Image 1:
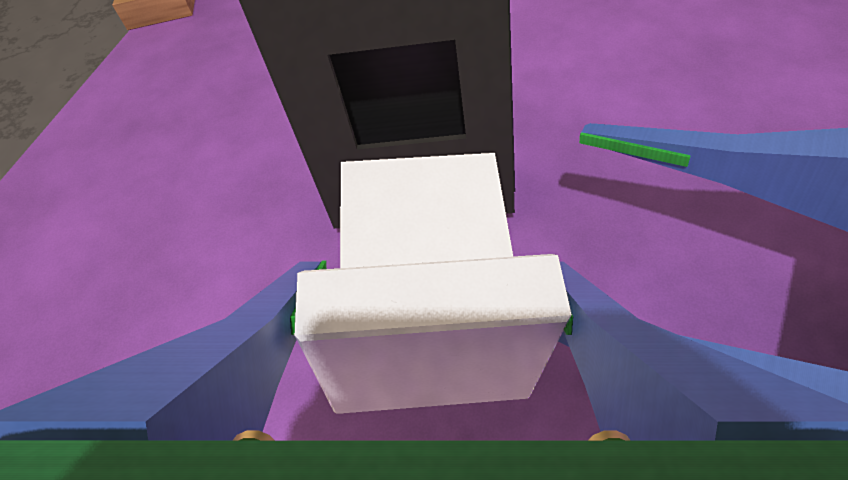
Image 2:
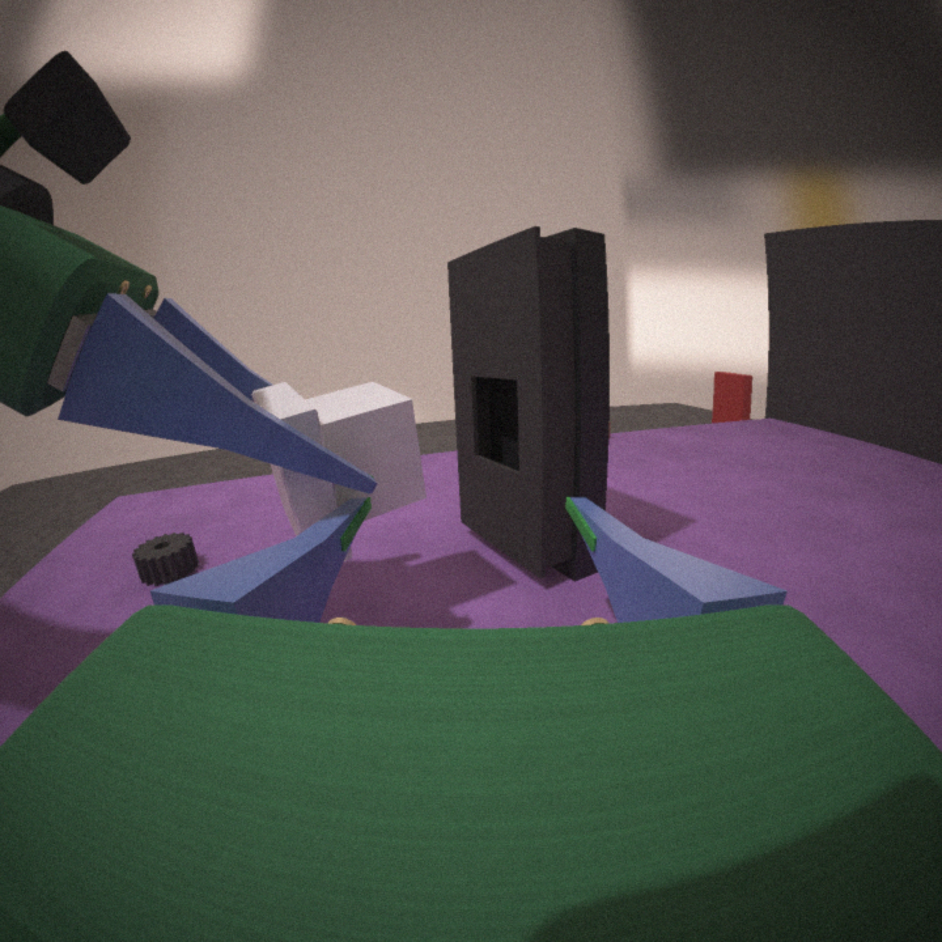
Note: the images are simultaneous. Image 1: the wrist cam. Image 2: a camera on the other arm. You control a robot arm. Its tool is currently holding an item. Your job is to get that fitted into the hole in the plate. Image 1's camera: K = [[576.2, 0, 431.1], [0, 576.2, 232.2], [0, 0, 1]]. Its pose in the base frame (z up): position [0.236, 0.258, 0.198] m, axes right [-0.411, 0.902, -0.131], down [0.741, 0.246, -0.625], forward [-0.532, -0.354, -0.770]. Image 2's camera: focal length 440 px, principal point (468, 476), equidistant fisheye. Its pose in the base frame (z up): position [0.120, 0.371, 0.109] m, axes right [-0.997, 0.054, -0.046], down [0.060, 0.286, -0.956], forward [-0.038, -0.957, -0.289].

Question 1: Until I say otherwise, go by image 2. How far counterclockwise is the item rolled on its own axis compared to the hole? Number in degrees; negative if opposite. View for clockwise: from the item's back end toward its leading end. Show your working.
Across its leading end, its midline runs from (390, 389) to (405, 479)
Matched to the hole, that would run from (388, 388) to (407, 481)
So it's rolled about 8° clockwise
Answer: -8
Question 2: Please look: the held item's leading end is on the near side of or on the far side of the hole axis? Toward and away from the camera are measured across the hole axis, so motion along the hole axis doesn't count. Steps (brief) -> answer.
Image 2: leading end at (398, 436), hole at (493, 421)
Image 1: leading end at (419, 202), hole at (401, 99)
Let g be the gap along the axis, d the offset away from image 2's camera, and s the offset downward in image 2
s ≈ 0.5 mm
In image 2 it looks 39.7 mm out along the axis: 0.87 g + 0.5 d = 39.7
In image 1 it looks 6.6 mm across the axis (right is positive): -0.92 d + 0.4 s = 6.6
Solving: g = 49.6 mm, d = -7.0 mm
Answer: near side
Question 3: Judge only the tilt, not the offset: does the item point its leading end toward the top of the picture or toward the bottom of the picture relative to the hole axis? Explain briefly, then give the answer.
Leading end at (398, 436)
50 mm back along its center line: (281, 473)
If it were straight, that would be at (276, 456)
The difference has a component of 18.1 px toward the bottom of the picture
At about 2.62 px/mm, that's 18.1 / 2.62 = 6.9 mm
Its back end leans asin(6.9 / 50) = 8° that way, so its leading end points toward the top of the picture
Answer: up
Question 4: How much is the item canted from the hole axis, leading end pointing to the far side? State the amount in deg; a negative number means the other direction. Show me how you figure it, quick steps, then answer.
If it were straight, the item would be seen about 73° from end-on
It's seen about 71° from end-on
Its back end leans 73 - 71 = 2° to the near side, so its leading end points to the far side
Answer: 2
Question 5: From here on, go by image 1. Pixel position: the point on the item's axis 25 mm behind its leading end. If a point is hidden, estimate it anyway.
(425, 277)
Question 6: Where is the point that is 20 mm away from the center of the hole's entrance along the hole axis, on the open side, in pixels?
(399, 138)
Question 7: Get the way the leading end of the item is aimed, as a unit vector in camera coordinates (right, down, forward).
[-0.08, -0.84, 0.53]
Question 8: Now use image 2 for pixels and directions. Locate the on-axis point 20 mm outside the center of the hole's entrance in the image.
(455, 427)
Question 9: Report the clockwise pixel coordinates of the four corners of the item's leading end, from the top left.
(373, 381), (412, 399), (426, 497), (387, 465)
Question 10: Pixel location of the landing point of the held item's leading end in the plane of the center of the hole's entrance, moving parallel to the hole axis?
(501, 421)
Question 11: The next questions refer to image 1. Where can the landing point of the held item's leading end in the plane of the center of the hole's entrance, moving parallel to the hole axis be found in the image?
(420, 95)
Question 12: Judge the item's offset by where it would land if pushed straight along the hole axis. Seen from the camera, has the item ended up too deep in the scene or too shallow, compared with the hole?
Too shallow
